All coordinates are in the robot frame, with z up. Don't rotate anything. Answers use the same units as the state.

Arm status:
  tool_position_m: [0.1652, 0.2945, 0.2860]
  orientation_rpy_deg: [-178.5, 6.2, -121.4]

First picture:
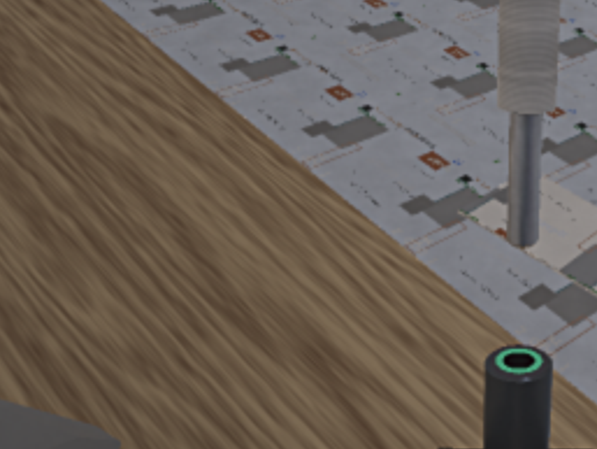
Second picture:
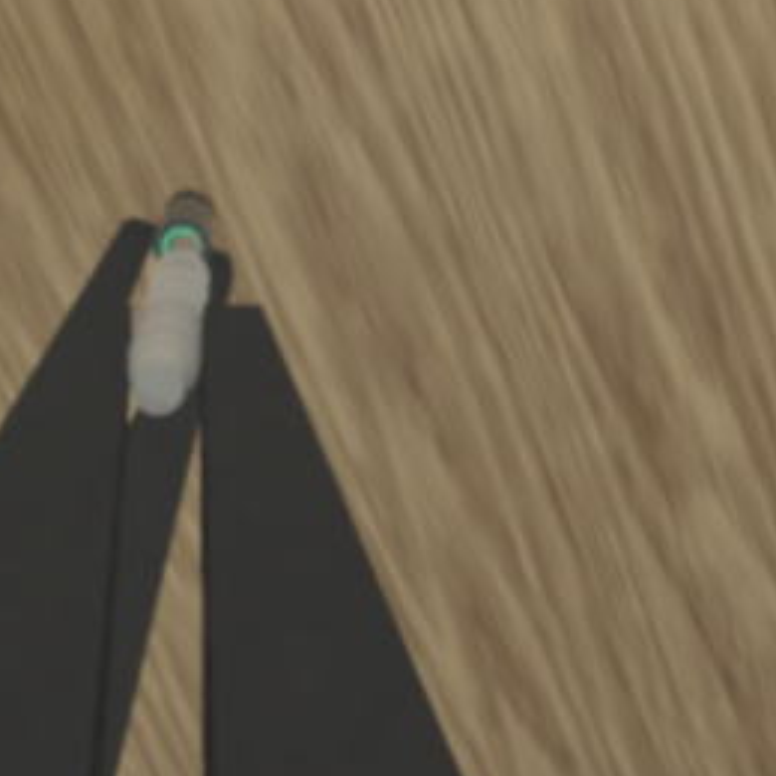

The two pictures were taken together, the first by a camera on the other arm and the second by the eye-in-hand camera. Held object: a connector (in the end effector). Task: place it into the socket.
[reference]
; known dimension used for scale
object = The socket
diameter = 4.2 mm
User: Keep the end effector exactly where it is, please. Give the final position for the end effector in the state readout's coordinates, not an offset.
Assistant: [0.1652, 0.2945, 0.2860]

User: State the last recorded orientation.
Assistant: [-178.5, 6.2, -121.4]
